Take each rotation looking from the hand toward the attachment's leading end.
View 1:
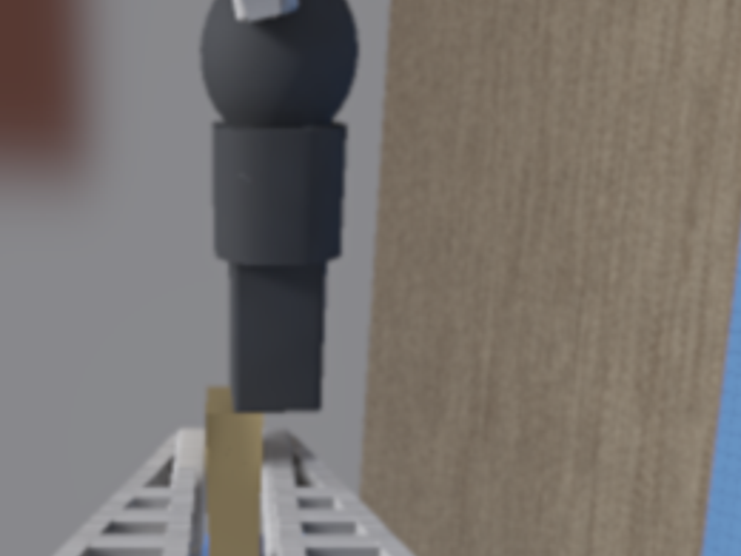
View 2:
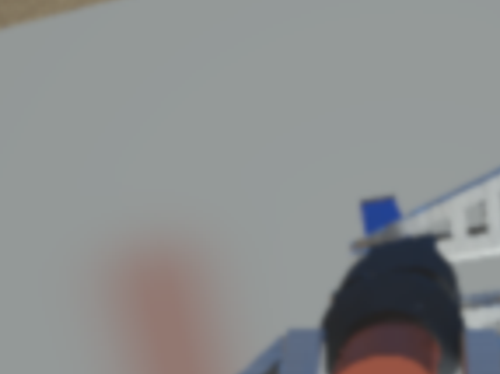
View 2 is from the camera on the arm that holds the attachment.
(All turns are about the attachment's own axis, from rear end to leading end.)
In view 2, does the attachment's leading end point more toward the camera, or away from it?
Away
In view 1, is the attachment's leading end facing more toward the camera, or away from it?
Away
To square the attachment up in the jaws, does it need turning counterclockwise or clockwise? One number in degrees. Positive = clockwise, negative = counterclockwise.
13
